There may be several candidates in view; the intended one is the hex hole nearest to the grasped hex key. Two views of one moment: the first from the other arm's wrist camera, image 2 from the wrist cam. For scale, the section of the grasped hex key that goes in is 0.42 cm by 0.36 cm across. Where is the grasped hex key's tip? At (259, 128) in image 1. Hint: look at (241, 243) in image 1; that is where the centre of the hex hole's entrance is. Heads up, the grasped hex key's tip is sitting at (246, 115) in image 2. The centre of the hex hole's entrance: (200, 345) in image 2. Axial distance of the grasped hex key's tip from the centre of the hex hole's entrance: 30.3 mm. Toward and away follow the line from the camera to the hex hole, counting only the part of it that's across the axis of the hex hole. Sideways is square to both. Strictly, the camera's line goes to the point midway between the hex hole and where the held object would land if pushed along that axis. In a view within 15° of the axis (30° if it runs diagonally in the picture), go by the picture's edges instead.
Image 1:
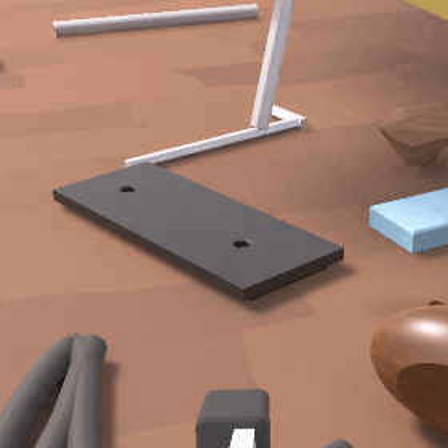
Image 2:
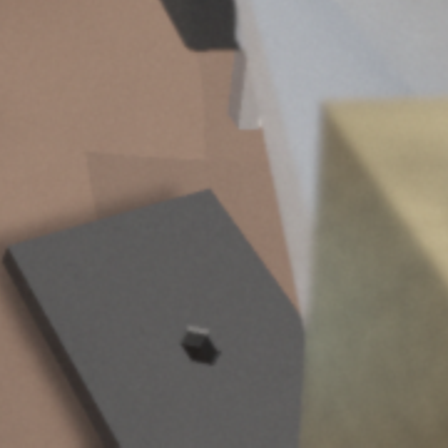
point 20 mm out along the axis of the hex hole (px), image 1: (238, 163)
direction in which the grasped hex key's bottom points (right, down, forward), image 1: [-0.22, 0.92, 0.32]
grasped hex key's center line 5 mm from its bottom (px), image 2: (250, 90)
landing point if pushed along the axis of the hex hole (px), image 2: (163, 280)
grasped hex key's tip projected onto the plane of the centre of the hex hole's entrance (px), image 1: (263, 255)
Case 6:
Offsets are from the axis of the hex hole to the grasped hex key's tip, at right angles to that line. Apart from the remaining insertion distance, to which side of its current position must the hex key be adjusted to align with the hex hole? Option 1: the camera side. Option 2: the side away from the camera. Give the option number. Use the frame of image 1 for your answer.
2
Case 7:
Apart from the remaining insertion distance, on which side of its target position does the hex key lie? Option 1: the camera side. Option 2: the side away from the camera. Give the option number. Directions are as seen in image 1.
1
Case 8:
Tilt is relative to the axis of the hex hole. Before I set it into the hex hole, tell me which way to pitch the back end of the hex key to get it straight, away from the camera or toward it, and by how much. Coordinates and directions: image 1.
Toward the camera by 12.9°
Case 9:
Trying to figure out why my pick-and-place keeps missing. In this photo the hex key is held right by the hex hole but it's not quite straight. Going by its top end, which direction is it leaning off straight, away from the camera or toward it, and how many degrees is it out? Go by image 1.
Away from the camera, 12.9°
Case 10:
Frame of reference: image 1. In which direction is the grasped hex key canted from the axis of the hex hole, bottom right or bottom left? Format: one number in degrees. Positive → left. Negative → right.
13.9
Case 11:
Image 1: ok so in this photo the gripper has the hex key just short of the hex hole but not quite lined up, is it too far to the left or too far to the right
too far to the right
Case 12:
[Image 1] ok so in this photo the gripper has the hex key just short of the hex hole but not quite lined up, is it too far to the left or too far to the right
too far to the right
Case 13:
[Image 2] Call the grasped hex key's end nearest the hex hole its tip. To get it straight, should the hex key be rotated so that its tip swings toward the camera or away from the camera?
Toward the camera
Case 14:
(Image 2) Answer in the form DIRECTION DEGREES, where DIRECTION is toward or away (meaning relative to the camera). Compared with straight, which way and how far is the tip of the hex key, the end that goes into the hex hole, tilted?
away 16.4
